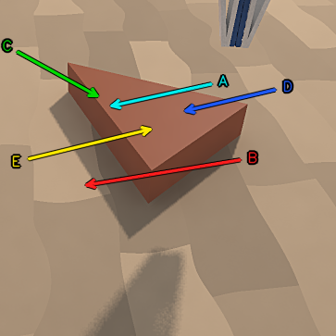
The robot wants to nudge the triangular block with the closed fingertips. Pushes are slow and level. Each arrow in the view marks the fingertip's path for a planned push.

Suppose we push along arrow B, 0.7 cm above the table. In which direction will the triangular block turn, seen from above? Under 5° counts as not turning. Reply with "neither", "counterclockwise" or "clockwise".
clockwise

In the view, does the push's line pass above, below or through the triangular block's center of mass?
Below it

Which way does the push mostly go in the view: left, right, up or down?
left
